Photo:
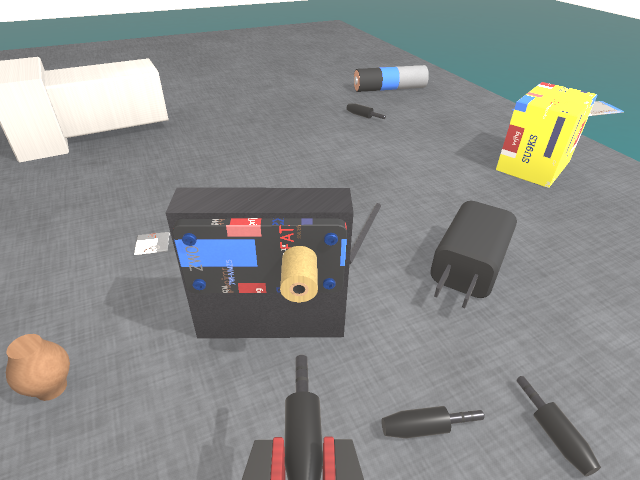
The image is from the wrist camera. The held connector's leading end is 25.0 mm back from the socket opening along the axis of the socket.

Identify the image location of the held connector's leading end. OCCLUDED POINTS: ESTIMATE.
[301, 357]
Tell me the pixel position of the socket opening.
[299, 289]
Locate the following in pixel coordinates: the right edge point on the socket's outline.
[305, 289]
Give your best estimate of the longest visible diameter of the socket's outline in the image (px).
12 px
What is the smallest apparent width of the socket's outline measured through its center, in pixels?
9 px
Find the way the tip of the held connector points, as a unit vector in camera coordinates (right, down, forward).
[-0.05, -0.62, 0.78]
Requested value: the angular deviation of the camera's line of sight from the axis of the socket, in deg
45 deg
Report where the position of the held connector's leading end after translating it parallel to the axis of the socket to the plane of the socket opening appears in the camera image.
[302, 294]
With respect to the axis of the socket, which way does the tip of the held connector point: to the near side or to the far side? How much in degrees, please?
0 deg
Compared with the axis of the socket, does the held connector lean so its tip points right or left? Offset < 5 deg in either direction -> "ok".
ok
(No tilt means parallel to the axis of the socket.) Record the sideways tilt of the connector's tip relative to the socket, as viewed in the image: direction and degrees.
Left, 2°
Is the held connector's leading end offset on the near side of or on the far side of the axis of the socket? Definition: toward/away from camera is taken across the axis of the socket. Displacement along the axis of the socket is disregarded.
Far side
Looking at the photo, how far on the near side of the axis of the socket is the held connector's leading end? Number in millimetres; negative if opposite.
-2
